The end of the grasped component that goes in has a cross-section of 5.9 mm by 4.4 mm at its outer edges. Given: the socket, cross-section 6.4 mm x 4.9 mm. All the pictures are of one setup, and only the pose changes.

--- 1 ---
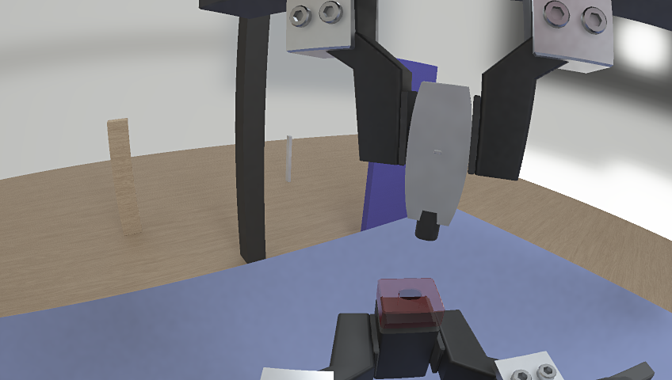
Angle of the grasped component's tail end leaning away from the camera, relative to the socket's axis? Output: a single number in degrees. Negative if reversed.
-3
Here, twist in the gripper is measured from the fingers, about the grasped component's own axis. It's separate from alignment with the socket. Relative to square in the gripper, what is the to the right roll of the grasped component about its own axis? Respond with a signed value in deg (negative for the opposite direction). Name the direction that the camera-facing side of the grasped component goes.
3
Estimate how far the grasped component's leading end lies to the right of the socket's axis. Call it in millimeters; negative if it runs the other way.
1.7
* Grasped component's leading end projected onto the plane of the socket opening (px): (416, 293)

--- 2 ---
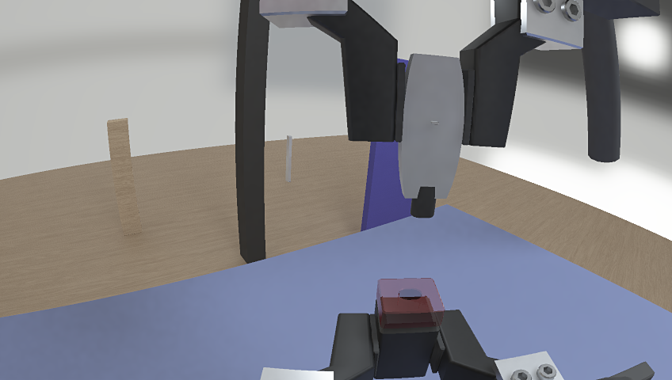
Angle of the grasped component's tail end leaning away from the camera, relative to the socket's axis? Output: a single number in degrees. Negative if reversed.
0
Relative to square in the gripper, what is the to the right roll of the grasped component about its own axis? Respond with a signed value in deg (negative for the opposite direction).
0
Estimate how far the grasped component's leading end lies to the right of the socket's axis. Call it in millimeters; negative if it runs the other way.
0.0
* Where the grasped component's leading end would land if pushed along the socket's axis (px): (410, 293)

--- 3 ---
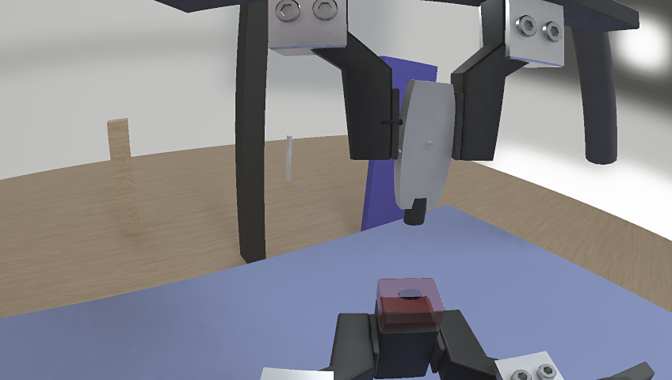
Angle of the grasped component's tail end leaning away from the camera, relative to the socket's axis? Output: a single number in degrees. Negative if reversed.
-1
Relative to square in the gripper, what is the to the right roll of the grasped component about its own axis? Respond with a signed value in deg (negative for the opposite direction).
12
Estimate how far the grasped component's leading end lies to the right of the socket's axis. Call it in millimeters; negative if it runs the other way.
-2.0
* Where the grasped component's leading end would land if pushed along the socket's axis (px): (406, 277)

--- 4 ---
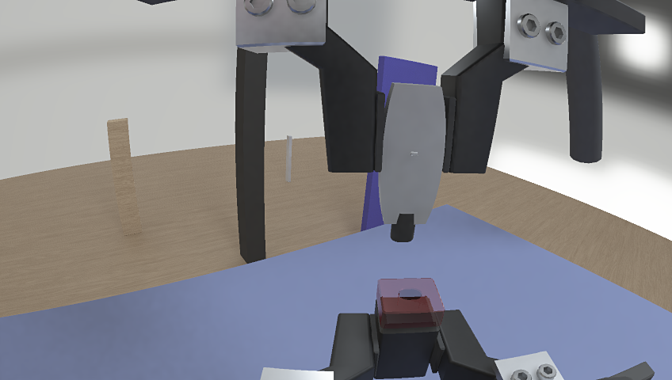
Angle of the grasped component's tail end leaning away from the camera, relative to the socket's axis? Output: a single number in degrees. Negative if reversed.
-3
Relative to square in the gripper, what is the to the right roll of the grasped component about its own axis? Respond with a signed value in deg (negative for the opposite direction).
-2
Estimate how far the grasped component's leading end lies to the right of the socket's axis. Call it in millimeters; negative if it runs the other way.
-4.3
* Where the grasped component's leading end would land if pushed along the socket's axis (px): (394, 293)

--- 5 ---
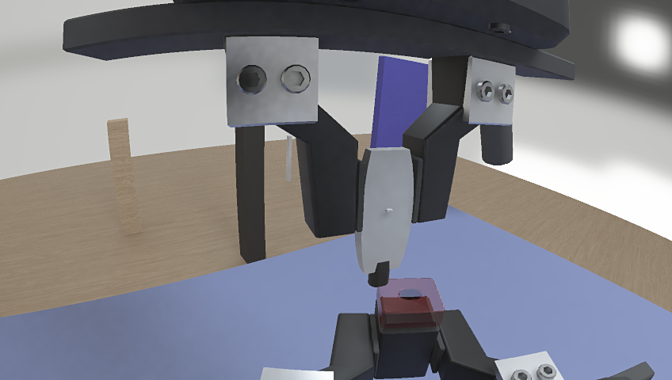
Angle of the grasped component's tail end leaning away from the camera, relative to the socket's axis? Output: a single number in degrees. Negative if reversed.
2
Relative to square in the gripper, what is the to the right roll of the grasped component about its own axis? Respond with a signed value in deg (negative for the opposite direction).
-1
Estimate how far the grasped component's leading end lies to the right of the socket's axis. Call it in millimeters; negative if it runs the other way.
-9.3
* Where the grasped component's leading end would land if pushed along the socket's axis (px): (377, 288)

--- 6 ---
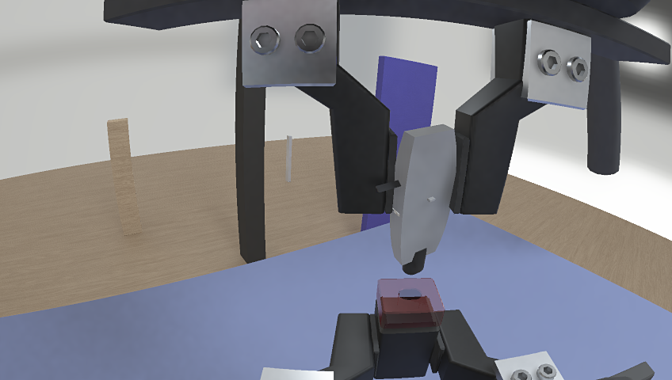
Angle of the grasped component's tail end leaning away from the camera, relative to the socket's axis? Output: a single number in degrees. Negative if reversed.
-11
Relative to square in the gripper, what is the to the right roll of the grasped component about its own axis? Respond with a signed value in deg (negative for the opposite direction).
25
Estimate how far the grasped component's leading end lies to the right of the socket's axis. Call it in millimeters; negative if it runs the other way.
-0.4
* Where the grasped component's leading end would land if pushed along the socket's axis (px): (408, 297)

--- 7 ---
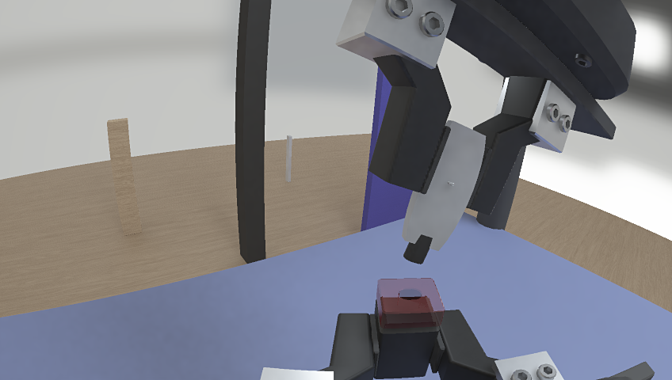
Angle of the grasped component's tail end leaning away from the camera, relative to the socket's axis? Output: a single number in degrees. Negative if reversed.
13
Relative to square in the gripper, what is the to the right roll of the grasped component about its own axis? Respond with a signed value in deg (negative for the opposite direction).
-16
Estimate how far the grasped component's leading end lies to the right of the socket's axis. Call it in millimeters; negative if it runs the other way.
-0.8
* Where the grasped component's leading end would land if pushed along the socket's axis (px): (408, 289)

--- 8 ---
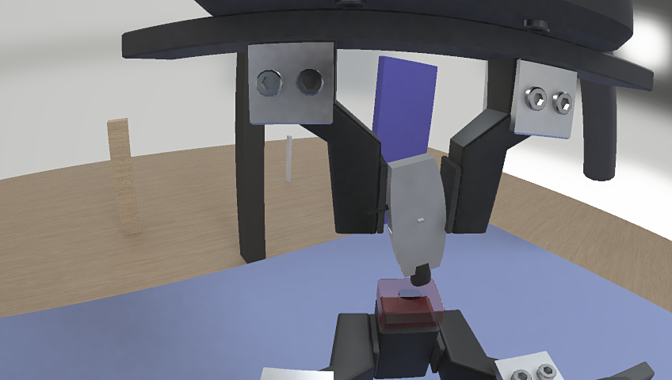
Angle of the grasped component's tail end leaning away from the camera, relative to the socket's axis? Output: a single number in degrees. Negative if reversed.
-11
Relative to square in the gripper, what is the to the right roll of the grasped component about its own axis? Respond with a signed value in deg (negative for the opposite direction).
10
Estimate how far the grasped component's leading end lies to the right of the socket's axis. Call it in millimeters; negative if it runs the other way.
2.3
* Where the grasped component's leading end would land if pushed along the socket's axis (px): (419, 286)
